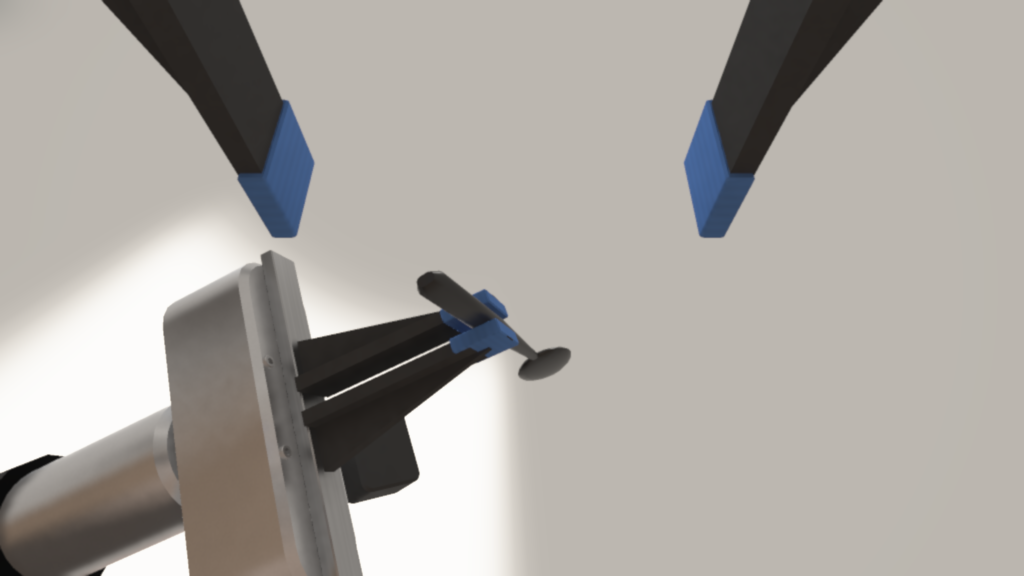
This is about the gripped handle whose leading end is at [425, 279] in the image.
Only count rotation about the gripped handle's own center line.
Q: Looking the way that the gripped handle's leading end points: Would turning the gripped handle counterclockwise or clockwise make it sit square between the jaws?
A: counterclockwise

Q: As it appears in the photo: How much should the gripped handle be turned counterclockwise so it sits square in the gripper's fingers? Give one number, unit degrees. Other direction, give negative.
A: -7

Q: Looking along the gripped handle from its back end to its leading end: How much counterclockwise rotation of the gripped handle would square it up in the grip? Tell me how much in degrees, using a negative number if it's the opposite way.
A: +7

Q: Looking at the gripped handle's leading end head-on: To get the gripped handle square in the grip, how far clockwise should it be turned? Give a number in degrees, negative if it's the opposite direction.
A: +7
